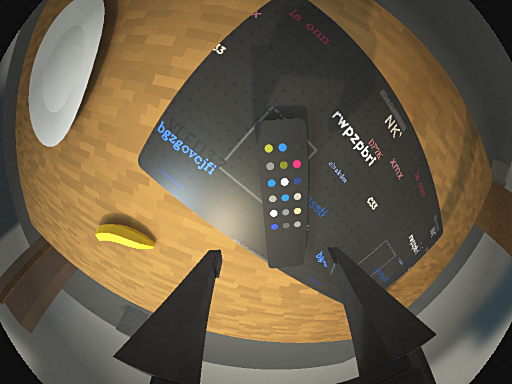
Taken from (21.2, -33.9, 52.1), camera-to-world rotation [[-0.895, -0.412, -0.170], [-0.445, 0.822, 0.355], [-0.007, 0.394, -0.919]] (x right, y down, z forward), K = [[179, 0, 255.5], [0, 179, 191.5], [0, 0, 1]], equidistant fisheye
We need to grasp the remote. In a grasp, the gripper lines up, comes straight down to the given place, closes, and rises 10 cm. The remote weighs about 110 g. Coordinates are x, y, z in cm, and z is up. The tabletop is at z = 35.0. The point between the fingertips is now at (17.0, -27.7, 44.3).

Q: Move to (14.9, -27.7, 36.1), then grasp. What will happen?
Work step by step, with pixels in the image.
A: Open fingertips: (255, 205) and (315, 205)
Their height above the table: 1.1 cm
Way in: clear.
The fingers overlap it by 0.7 cm from their tips.
Width at the pads: 4.5 cm
Once gripped, the pads press on it about 5° from head-on.
Weight: about 110 g
Center of mass: (284, 204), 0.1 cm horizontally from the middle of where it's gripped
The pads can hold that.
Answer: It's held firmly, and lifts cleanly.

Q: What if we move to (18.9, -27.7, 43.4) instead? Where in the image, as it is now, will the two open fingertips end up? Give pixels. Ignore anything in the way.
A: (197, 233) and (298, 234)

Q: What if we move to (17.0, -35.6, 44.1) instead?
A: (289, 128) and (396, 140)
